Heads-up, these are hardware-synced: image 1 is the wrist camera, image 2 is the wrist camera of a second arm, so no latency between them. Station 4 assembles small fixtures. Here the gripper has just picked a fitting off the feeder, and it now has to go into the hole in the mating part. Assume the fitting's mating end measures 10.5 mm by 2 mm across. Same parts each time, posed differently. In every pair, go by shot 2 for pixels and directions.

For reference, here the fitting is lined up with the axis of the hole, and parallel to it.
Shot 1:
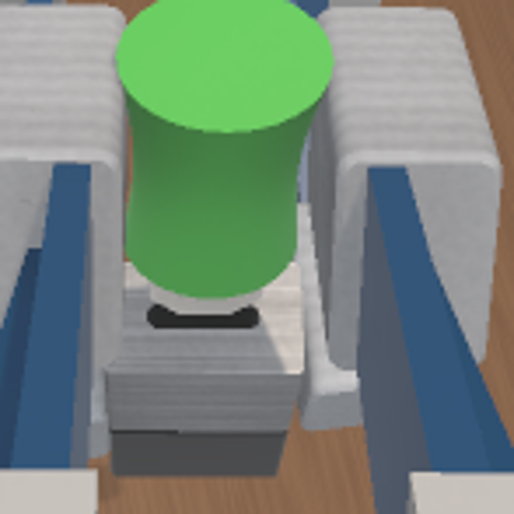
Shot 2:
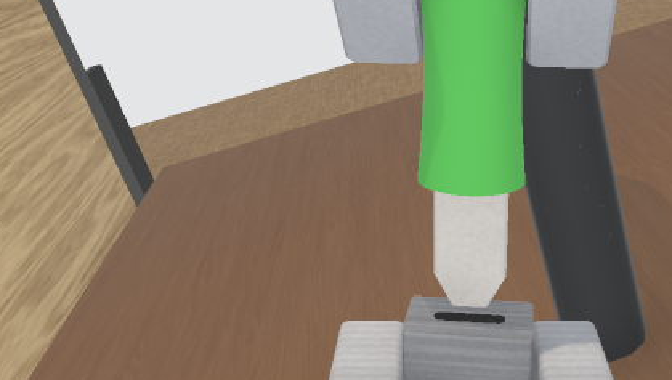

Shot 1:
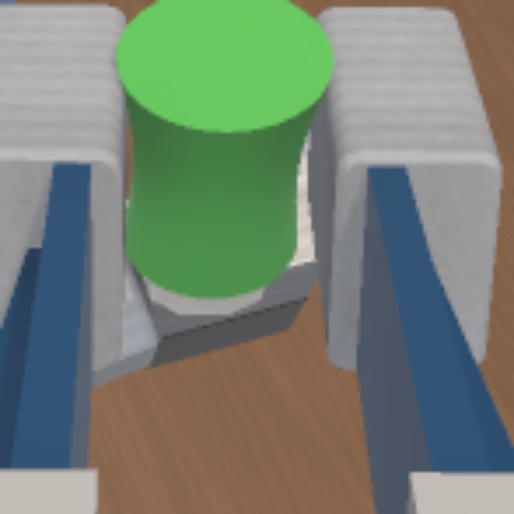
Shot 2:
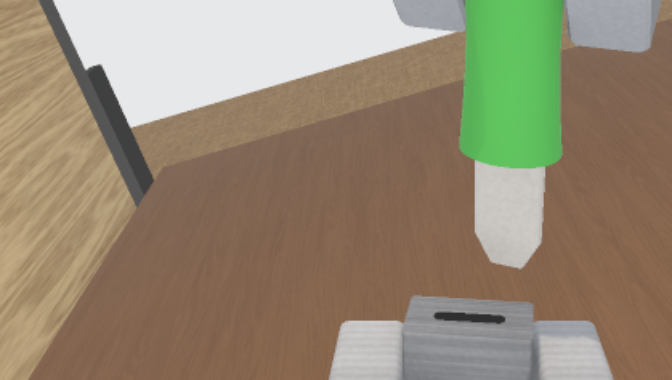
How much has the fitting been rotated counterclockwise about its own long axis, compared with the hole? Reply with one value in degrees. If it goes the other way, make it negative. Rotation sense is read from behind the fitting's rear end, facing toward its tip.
-15
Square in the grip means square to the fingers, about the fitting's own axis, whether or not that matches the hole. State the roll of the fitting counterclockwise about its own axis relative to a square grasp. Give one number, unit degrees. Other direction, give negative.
0
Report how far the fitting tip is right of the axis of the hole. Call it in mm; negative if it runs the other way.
5
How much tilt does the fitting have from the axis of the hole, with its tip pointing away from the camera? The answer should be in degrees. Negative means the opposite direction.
7
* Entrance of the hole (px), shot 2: (469, 317)
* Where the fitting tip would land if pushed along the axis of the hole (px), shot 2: (505, 292)

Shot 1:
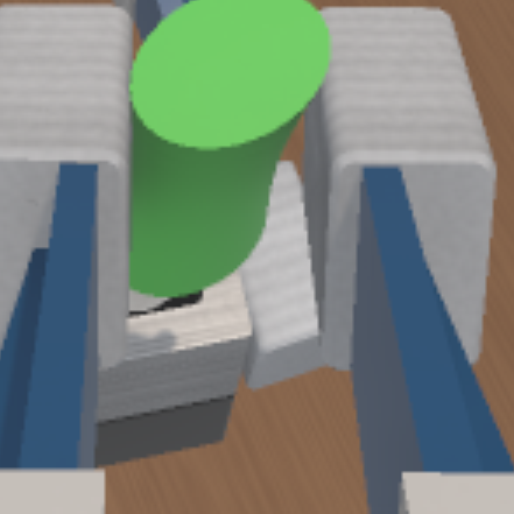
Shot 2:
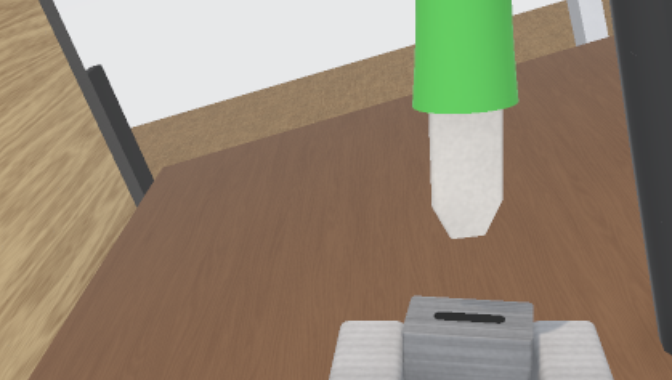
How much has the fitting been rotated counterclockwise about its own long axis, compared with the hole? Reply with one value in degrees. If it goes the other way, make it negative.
19
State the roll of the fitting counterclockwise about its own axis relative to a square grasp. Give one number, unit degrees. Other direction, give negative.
31
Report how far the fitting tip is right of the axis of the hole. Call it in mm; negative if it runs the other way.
0
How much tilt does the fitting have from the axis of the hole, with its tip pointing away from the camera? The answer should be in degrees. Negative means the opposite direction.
-3
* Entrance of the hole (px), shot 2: (469, 317)
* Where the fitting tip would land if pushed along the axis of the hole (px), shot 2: (467, 305)
